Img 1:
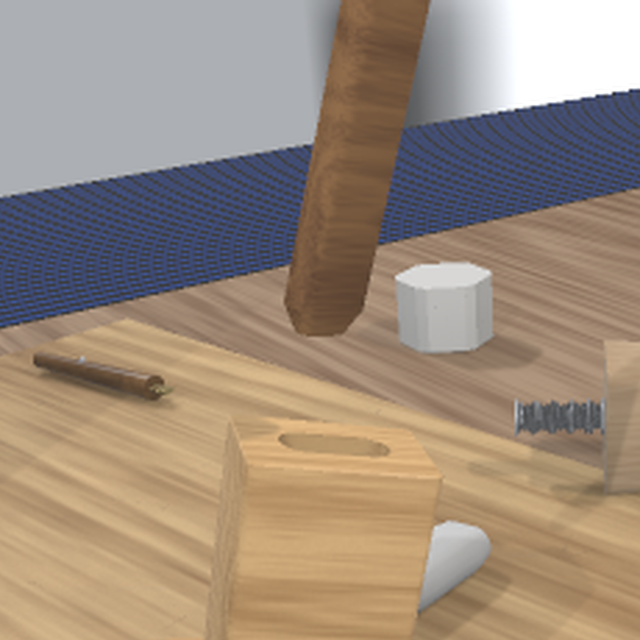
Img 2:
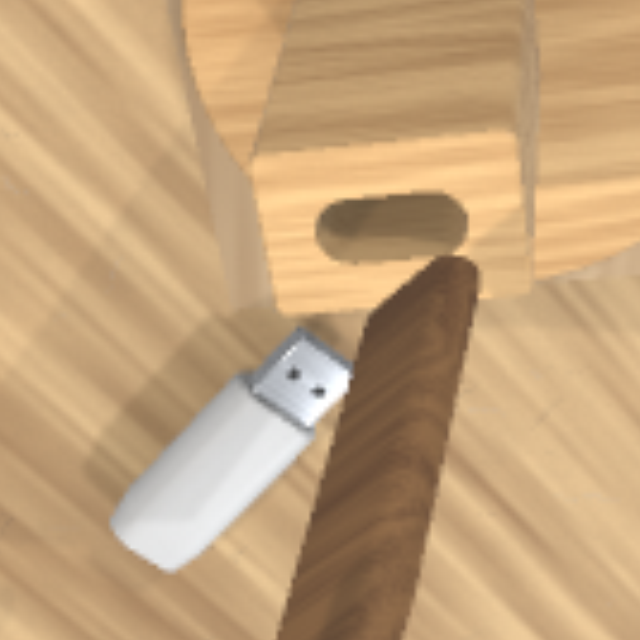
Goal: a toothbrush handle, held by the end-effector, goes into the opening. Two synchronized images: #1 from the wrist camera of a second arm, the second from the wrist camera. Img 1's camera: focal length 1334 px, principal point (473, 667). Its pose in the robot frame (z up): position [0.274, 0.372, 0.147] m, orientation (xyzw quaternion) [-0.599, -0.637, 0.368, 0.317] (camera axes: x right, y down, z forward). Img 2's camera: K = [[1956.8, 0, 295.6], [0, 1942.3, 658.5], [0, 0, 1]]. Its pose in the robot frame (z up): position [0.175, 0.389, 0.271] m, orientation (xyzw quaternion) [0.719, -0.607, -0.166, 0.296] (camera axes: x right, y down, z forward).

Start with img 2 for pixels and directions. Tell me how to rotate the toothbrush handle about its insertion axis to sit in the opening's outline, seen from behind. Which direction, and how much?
Clockwise, 38 degrees

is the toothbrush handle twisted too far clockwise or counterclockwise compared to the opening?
counterclockwise

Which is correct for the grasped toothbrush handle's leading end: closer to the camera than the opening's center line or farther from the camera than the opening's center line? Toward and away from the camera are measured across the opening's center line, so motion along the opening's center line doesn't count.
Closer

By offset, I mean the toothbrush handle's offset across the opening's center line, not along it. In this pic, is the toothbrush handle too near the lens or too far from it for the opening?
Too near
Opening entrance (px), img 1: (335, 444)
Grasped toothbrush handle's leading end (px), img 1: (318, 332)
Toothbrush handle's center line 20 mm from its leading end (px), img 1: (347, 194)
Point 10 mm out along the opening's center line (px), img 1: (344, 383)
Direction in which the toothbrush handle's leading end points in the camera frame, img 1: [-0.25, 0.87, 0.43]
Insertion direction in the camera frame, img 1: [-0.19, 0.87, 0.46]
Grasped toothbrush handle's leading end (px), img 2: (427, 284)
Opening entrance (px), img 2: (391, 228)
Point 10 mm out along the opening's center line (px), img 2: (384, 272)
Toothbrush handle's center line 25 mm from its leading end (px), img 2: (394, 416)
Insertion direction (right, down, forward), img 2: [0.11, -0.66, 0.75]
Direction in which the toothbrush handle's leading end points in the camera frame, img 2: [0.18, -0.66, 0.73]
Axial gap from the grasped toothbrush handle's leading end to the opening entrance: 18.1 mm
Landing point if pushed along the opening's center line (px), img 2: (437, 203)
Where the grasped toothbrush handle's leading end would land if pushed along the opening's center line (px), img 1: (302, 448)
